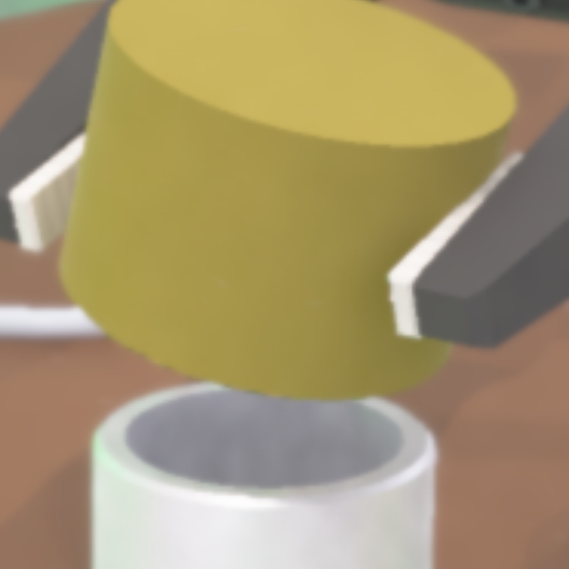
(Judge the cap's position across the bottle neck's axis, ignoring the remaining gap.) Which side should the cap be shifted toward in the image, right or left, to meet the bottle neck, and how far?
Right, 0.9 mm
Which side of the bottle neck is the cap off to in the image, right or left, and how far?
Left, 0.9 mm
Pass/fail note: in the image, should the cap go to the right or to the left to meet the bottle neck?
To the right
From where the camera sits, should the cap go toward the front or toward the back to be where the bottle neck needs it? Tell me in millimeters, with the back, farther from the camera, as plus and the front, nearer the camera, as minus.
+2.3 mm
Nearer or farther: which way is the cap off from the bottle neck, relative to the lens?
Nearer
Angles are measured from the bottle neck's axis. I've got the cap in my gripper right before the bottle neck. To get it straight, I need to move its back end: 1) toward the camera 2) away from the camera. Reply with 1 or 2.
2
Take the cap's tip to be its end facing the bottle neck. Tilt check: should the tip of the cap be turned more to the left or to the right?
right
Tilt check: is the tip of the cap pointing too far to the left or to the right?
left
